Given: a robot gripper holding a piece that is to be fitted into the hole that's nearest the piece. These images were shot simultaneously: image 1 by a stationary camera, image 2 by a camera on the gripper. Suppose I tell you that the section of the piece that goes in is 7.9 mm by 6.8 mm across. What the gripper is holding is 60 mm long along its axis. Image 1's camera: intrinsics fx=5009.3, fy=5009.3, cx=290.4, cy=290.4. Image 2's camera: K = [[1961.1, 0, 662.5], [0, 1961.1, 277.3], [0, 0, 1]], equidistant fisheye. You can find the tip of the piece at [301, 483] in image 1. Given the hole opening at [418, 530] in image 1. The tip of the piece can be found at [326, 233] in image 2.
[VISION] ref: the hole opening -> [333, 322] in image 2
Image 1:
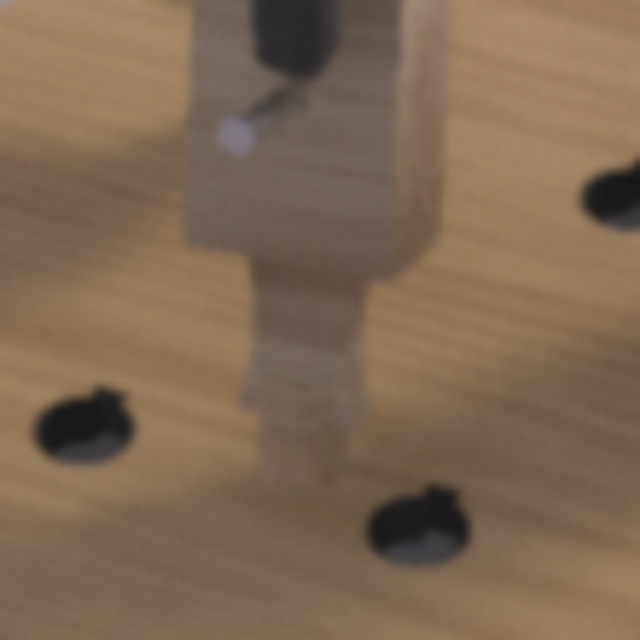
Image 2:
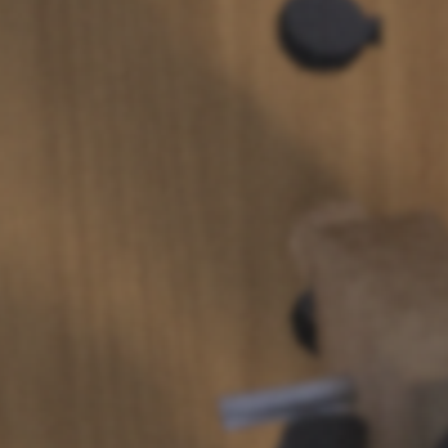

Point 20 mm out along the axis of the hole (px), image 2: [300, 443]
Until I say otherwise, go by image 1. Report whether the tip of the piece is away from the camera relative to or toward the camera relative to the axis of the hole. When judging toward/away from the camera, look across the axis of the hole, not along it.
Away
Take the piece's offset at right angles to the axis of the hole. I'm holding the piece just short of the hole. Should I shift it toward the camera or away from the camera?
I should shift it toward the camera.
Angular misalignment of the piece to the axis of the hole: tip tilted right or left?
Left
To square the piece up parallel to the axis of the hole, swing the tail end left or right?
Left
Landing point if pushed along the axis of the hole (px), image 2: [328, 227]
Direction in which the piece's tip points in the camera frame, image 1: [-0.04, 0.93, 0.36]
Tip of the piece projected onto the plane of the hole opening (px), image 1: [302, 495]
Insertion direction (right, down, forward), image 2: [-0.02, -0.45, 0.89]
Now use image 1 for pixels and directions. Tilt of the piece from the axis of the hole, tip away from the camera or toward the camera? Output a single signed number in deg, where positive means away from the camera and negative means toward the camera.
-20
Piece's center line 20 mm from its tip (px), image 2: [383, 323]
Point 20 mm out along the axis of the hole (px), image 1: [413, 320]
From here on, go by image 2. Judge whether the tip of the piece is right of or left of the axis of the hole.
Left
